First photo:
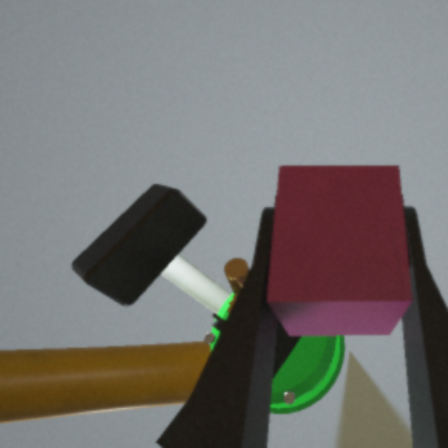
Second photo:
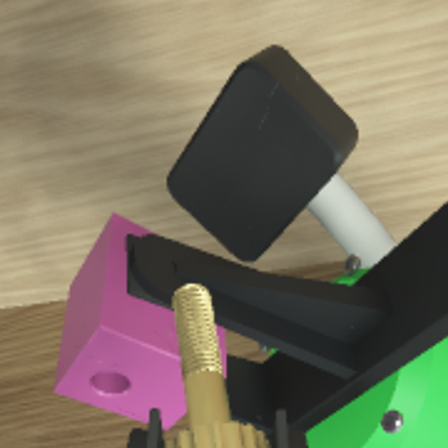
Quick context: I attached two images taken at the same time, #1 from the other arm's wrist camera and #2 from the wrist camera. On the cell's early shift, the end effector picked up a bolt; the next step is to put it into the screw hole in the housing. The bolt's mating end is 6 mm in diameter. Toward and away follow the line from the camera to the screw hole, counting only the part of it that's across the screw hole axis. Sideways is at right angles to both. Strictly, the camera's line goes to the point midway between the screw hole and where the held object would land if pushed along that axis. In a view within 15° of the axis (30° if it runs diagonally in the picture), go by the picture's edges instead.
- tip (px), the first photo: (236, 267)
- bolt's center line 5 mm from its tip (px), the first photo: (239, 276)
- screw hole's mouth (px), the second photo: (110, 384)
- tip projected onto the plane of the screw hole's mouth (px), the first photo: (235, 267)
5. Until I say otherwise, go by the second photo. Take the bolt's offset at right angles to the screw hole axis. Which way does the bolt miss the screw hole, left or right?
right
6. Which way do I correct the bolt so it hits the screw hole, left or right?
left
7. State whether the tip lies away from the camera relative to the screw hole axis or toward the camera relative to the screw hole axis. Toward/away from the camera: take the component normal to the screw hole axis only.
toward
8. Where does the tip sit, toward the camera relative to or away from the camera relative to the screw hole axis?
toward
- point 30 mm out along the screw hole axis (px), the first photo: (347, 297)
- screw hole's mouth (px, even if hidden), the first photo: (350, 263)
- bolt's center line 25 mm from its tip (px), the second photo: (211, 432)
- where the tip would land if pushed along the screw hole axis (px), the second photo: (191, 295)
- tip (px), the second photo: (191, 297)
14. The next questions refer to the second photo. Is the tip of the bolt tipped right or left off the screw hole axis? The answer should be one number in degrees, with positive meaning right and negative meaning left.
-6.8
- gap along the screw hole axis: 0.05 cm
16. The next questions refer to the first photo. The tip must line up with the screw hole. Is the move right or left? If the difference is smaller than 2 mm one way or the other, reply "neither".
right
